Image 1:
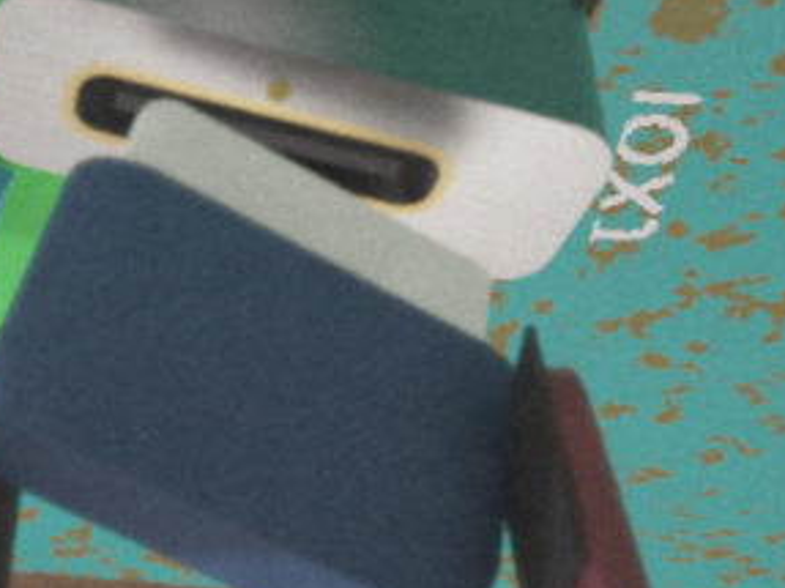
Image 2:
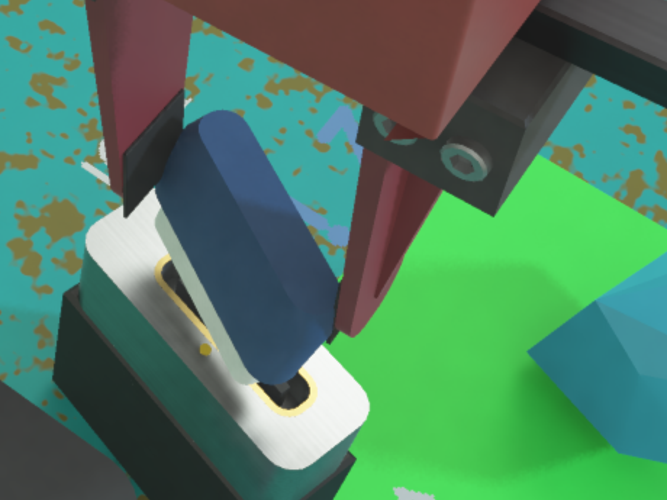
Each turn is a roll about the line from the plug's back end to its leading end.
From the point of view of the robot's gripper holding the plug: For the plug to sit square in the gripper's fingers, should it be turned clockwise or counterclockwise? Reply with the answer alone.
counterclockwise
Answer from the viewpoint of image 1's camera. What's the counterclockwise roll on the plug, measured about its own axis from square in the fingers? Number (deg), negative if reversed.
-26.9
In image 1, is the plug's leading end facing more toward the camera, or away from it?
away
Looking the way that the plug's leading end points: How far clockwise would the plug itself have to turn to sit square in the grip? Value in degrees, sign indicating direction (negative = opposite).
-26.9
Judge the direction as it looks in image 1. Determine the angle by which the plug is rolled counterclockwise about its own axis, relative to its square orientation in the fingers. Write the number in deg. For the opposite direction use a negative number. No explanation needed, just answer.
-26.9
